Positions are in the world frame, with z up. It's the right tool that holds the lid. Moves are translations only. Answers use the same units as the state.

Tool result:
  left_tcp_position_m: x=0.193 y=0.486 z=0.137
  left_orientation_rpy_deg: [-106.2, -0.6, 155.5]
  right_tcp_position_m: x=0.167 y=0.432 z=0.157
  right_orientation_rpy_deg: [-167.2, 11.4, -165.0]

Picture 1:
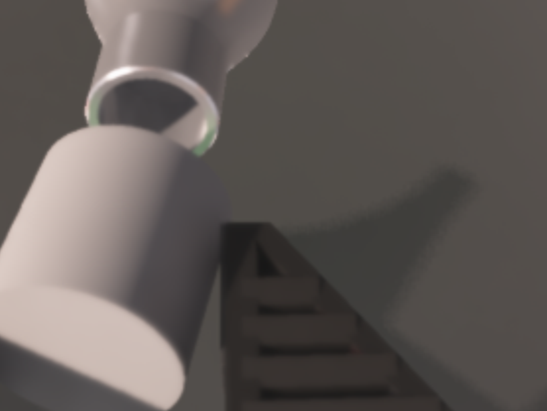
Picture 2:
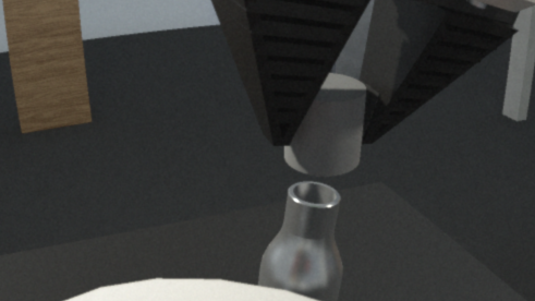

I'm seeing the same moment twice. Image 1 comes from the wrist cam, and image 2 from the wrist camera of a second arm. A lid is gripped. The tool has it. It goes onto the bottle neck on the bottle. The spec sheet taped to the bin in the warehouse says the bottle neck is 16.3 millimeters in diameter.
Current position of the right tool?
x=0.167 y=0.432 z=0.157
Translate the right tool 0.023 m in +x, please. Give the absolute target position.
x=0.190 y=0.432 z=0.157
